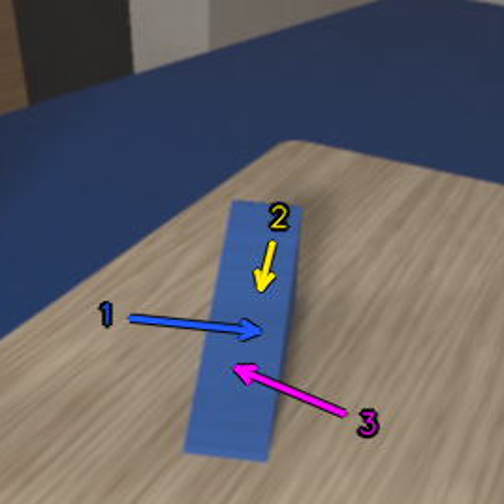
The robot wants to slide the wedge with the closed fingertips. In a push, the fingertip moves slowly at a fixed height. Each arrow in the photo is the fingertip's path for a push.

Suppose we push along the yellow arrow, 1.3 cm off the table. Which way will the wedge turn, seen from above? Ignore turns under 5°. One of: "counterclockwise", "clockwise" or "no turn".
no turn
